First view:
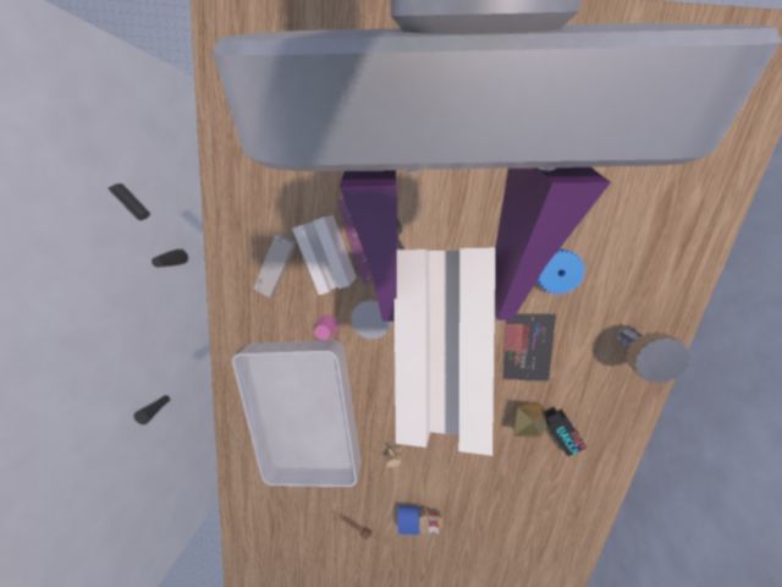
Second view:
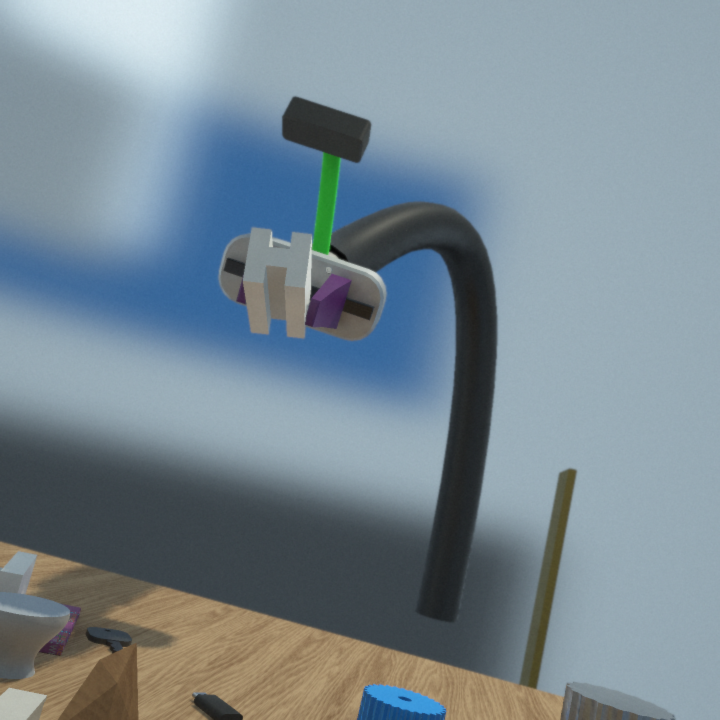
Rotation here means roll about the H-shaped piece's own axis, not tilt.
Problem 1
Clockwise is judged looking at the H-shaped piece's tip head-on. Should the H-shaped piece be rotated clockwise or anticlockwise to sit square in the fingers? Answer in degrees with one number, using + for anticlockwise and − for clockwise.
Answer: -13
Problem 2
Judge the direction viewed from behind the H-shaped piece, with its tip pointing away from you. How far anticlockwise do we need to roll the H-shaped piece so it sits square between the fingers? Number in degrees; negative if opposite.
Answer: 13
